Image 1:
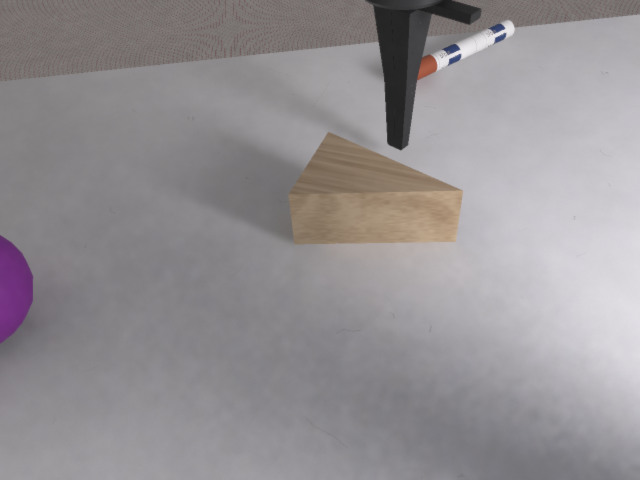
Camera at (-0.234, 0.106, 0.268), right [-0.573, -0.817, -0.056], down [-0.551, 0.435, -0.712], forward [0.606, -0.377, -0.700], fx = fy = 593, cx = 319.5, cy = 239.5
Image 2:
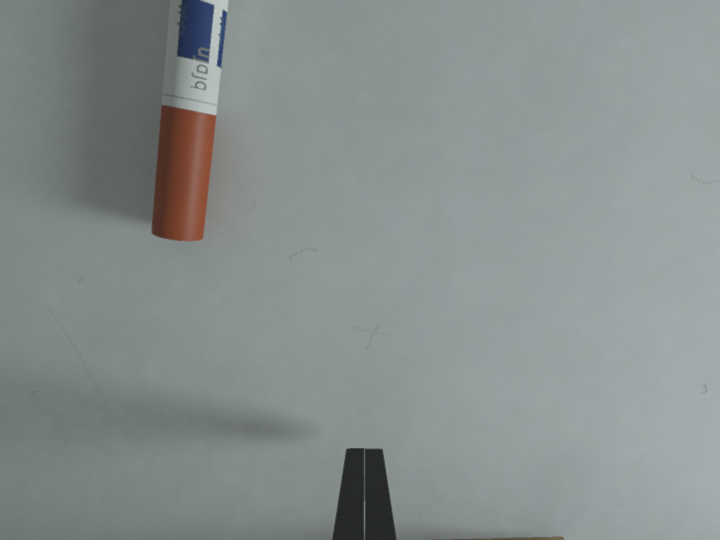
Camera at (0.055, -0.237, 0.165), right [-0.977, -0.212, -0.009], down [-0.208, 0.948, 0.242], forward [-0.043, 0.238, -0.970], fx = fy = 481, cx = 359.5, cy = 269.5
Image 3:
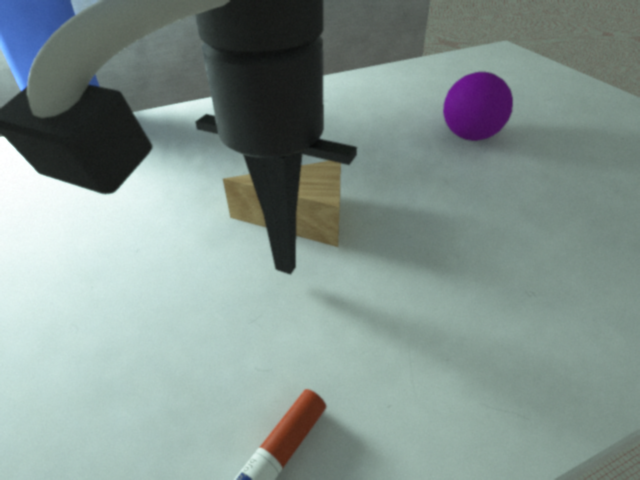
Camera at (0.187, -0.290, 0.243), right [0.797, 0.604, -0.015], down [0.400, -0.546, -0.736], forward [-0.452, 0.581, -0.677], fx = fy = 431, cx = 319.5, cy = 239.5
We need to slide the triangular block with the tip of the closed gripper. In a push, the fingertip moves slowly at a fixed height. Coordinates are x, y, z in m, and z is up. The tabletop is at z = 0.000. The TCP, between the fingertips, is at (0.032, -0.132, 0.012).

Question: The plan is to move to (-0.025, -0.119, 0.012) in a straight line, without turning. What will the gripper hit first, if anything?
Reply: Nothing
